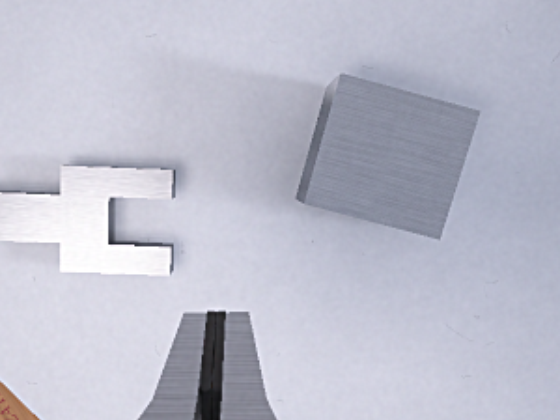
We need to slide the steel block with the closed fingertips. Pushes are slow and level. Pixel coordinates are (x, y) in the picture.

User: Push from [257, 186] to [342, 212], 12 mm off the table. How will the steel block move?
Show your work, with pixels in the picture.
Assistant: In the picture, it goes mostly right.
The center of mass is at [380, 158].
The push's line passes below the center of mass.
Pushing right, below the center of mass, turns it counterclockwise.
Answer: It slides, and turns counterclockwise by about 30° (seen from above).
